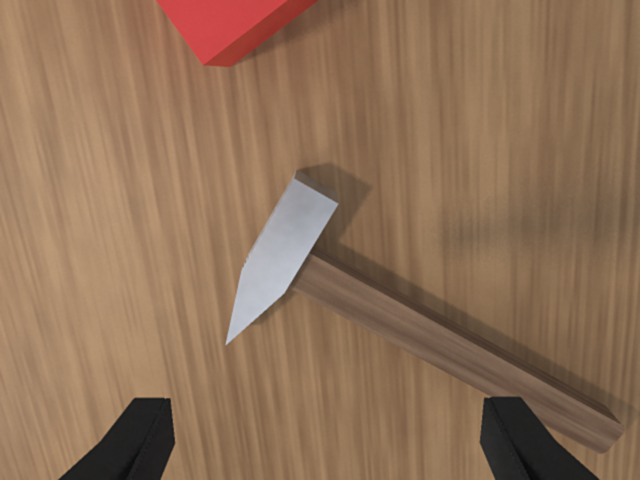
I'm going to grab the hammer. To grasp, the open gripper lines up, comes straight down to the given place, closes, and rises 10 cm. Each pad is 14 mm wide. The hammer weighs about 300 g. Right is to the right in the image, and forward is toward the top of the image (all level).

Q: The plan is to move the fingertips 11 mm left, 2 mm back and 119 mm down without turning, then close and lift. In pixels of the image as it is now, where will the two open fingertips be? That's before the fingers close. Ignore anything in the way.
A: (219, 268) and (387, 267)

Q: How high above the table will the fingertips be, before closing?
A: 11 mm

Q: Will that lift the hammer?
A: Yes.
